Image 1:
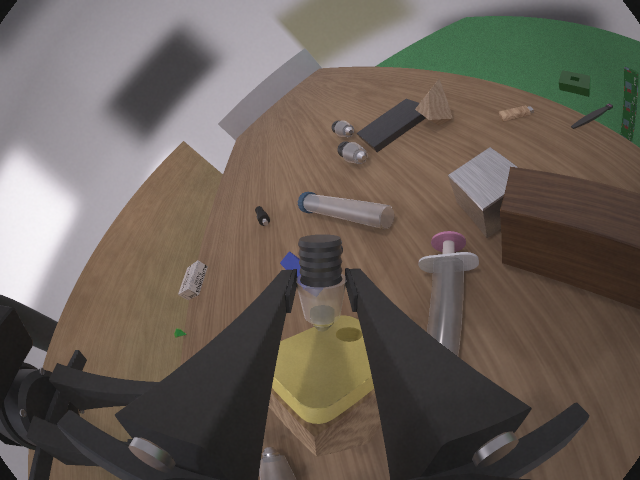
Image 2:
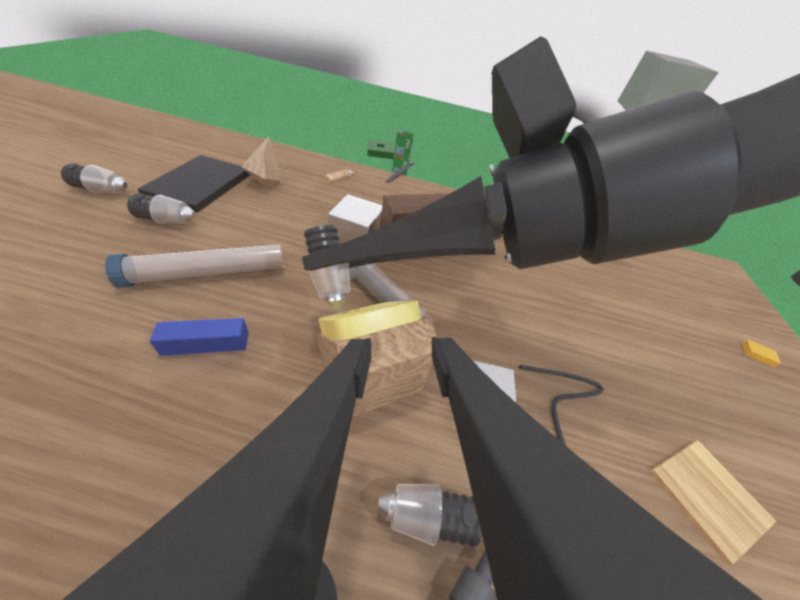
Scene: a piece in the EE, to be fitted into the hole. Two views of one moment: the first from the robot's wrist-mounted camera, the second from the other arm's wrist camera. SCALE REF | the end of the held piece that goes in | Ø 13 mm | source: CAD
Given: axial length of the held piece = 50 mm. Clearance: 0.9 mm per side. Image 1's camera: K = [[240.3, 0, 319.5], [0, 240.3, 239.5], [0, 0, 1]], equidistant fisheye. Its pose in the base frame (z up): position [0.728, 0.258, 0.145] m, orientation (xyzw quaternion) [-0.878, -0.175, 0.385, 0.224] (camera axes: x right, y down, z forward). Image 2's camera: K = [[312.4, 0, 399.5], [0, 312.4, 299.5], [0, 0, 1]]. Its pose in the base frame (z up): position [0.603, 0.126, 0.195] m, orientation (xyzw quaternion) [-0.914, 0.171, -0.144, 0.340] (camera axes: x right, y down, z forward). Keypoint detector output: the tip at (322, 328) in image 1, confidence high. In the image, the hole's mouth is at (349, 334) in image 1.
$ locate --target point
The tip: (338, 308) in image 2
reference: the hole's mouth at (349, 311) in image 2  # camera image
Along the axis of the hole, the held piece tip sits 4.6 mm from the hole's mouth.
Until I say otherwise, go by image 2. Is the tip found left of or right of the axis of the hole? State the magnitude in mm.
6.6 mm left

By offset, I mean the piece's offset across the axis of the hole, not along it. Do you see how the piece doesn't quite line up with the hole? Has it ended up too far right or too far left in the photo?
It's ended up too far left.

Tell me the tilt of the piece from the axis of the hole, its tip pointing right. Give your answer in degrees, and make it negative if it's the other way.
0

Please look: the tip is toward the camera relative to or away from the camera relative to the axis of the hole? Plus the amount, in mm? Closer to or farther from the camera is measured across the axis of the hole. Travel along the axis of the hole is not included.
12.8 mm toward
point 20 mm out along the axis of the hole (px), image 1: (349, 302)
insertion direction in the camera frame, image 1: [0.03, 0.98, 0.20]
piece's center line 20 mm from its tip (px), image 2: (331, 276)
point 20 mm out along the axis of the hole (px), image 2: (343, 282)
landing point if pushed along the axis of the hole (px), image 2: (339, 315)
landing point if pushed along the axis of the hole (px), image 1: (323, 335)

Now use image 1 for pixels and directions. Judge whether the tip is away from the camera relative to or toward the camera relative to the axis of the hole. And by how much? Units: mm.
1.0 mm toward

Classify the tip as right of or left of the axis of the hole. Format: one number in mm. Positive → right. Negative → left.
-14.4

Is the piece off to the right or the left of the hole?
It's off to the left.
